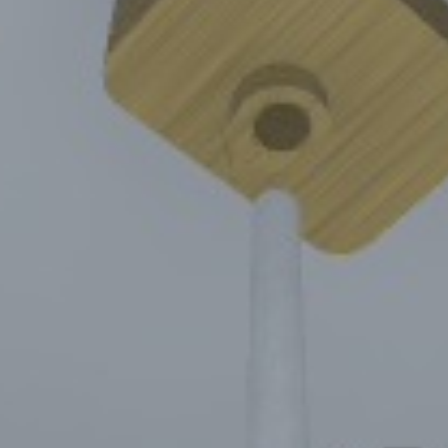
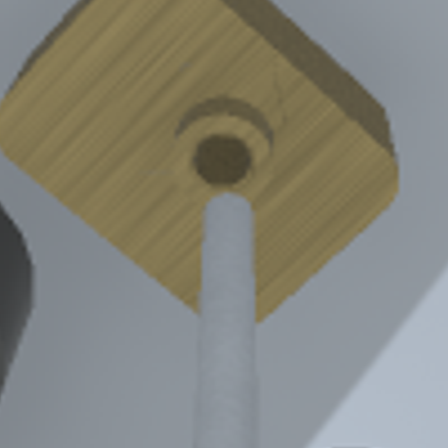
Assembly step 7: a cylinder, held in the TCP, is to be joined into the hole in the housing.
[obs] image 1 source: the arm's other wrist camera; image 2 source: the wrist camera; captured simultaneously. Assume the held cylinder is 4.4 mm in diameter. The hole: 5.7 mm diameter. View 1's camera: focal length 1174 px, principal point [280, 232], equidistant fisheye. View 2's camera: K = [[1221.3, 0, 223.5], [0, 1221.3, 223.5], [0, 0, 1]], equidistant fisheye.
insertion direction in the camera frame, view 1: [-0.05, -0.58, 0.81]
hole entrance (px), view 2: [221, 162]
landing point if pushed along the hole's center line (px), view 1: [269, 135]
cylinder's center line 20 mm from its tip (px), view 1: [277, 341]
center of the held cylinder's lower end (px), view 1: [275, 210]
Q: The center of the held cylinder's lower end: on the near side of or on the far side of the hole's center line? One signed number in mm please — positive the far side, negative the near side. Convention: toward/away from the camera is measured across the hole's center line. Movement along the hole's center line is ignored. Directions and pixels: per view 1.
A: 0.5
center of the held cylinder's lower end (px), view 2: [228, 215]
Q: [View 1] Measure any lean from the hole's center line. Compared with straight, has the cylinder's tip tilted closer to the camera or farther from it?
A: Farther from the camera.
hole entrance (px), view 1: [282, 130]
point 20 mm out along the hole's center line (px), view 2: [210, 255]
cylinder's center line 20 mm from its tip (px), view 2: [226, 346]
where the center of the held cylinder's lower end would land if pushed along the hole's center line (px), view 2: [234, 157]
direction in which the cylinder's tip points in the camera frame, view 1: [-0.01, -0.53, 0.85]
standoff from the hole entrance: 13.3 mm
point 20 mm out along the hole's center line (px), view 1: [293, 248]
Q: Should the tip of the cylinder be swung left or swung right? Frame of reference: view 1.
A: It should be swung left.
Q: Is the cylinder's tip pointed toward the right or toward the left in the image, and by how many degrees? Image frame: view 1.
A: Toward the right, 1.9°
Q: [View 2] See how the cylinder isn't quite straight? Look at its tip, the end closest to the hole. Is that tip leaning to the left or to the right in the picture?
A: Left
